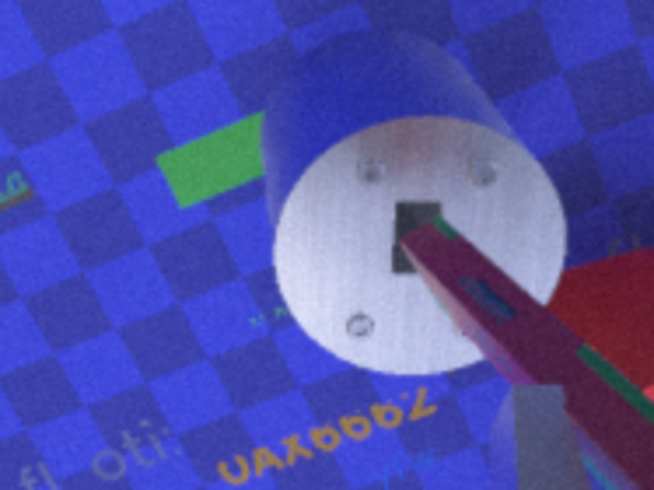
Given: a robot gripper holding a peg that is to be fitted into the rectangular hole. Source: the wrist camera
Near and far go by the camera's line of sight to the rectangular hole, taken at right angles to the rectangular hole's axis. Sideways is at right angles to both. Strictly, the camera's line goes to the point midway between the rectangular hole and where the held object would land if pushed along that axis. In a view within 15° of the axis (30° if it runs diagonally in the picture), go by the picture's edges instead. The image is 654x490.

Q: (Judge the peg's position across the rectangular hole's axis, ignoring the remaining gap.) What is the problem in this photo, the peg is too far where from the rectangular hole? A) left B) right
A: B

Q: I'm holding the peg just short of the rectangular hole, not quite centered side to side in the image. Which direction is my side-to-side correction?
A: Leftward.

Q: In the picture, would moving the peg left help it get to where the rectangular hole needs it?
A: Yes

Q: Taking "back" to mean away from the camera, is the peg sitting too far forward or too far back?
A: too far forward

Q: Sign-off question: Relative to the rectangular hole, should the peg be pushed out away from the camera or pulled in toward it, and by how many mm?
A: Out away from the camera, 5.3 mm

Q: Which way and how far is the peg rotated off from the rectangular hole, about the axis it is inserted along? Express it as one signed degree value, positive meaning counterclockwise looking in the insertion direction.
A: +31°

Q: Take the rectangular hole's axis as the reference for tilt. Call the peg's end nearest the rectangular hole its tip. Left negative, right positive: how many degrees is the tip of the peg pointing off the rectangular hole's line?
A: -12°

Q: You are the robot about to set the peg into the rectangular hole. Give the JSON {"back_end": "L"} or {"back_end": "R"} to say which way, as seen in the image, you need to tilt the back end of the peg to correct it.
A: {"back_end": "L"}

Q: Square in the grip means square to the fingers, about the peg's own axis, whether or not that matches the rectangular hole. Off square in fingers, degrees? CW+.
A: -32°

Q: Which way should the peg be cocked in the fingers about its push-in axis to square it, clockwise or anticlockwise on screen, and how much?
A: clockwise, 32°

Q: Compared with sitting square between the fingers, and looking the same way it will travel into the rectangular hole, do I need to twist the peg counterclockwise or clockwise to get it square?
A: clockwise
